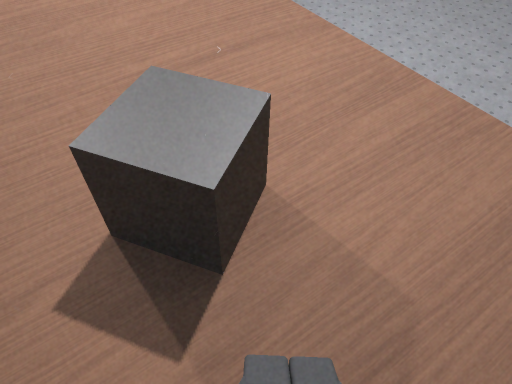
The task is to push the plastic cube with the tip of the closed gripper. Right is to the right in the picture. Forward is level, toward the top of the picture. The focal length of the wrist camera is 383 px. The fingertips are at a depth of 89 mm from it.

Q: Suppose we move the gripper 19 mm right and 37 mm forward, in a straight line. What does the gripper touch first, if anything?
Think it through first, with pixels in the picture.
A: Path of the gripper's tip: (287, 372) to (343, 239)
Height above the table: 38 mm to 38 mm
Nothing is in the way.
Answer: Nothing
